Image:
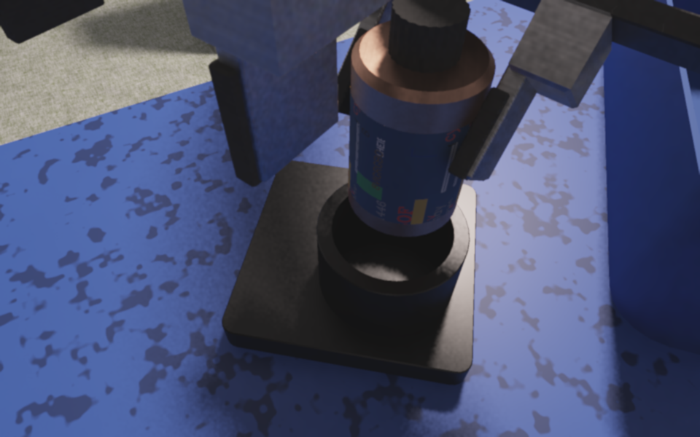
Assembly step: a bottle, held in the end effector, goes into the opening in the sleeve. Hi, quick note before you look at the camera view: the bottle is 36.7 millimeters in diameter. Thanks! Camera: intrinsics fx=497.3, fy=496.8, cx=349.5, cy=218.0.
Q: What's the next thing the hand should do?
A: It's lined up and straight, so slide it straight in.
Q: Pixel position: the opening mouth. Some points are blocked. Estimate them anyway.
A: [392, 228]
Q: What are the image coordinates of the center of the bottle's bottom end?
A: [401, 196]
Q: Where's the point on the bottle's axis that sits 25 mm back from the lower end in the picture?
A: [410, 142]
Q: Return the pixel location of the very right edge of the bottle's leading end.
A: [449, 203]
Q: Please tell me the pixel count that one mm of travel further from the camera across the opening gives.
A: 2.1
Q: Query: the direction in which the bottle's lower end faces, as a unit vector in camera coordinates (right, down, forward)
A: [-0.02, 0.62, 0.78]
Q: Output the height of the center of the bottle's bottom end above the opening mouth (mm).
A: 19.0
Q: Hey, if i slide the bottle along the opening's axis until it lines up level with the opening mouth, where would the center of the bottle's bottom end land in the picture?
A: [396, 230]
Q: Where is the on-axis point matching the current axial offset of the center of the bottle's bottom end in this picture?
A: [397, 194]
